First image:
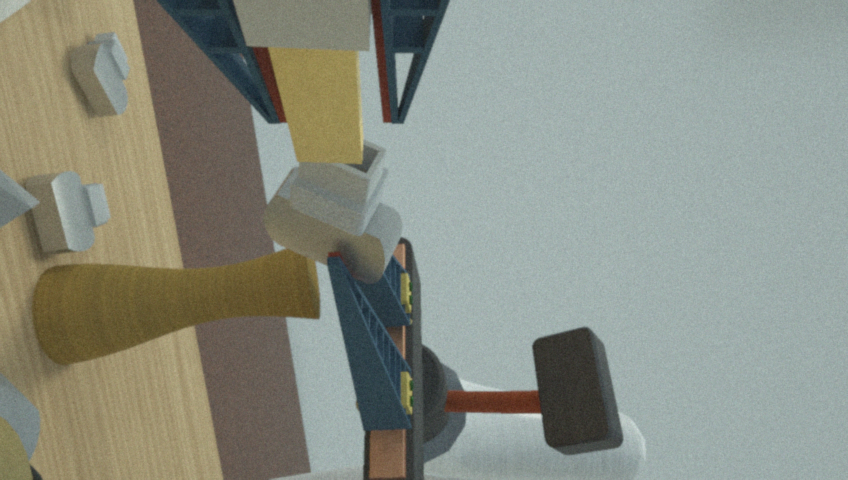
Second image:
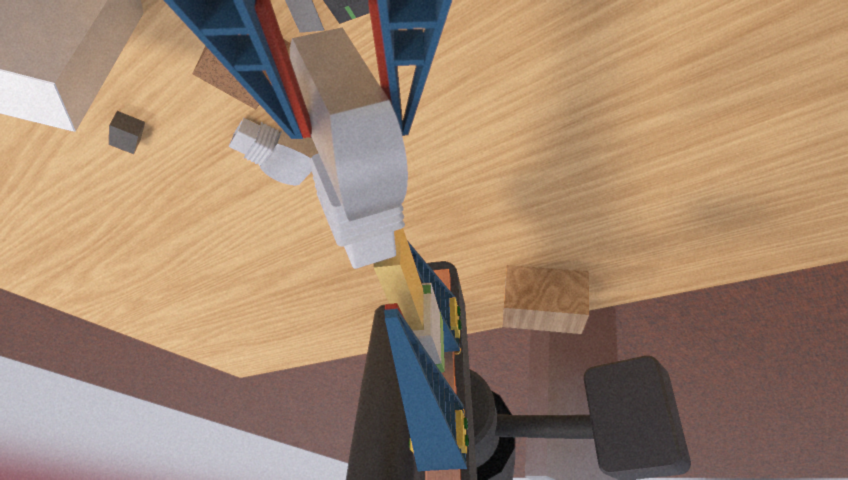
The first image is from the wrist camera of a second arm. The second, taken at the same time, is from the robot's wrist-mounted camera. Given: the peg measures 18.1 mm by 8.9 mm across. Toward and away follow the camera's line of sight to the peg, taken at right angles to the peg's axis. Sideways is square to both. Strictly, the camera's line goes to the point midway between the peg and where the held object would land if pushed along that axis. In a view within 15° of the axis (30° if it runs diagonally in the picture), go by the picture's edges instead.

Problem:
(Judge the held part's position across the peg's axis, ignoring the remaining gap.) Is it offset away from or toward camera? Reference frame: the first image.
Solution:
Away
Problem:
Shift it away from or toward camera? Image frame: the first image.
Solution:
Toward
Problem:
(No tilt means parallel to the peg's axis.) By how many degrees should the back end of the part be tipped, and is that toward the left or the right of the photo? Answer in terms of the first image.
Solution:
9°, toward the right.
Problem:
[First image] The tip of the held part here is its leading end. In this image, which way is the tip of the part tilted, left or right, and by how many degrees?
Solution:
Right, 9 degrees
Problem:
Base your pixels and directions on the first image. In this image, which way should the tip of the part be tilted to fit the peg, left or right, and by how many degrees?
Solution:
Left, 9 degrees
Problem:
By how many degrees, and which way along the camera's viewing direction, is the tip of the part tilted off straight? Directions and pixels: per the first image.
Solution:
6° away from the camera
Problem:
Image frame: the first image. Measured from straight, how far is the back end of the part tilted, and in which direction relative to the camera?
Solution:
6°, toward the camera
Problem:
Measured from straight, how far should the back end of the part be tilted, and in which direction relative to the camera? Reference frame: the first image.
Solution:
6°, away from the camera
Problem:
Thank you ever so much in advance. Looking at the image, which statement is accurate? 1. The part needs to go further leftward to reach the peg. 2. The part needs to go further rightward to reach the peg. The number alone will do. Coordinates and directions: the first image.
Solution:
1
